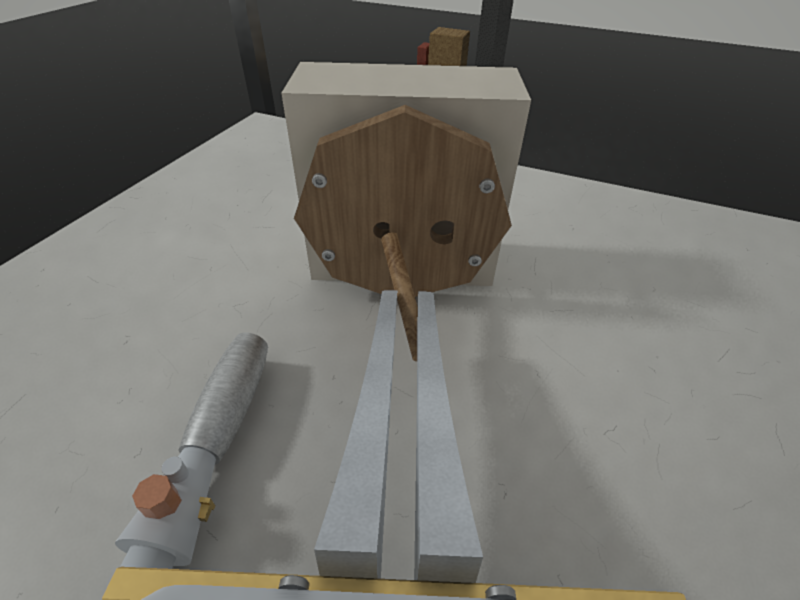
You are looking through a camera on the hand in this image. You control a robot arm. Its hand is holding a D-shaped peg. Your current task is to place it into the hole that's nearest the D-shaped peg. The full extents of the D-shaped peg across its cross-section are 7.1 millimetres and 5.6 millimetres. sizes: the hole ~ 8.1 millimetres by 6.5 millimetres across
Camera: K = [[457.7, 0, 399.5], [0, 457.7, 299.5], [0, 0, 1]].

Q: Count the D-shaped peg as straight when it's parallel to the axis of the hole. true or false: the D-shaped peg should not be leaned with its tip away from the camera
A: false

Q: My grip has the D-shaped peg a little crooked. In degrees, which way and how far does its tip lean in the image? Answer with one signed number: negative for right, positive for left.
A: 17°

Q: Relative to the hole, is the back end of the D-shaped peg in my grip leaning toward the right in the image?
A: Yes

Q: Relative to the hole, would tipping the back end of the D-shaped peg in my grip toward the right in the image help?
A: No

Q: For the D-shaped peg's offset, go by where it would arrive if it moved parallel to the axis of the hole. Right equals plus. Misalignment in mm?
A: 3.0 mm

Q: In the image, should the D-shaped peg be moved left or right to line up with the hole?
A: Left

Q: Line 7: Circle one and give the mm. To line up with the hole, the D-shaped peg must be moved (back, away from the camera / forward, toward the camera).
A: Forward, toward the camera, 1.4 mm

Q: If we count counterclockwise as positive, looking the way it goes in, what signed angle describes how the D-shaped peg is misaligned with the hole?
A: -11°

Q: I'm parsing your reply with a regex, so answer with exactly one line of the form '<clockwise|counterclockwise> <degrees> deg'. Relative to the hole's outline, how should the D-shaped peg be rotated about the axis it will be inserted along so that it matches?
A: counterclockwise 11 deg

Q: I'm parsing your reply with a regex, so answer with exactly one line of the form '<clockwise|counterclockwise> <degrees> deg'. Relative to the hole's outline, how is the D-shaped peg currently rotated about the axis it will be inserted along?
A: clockwise 11 deg
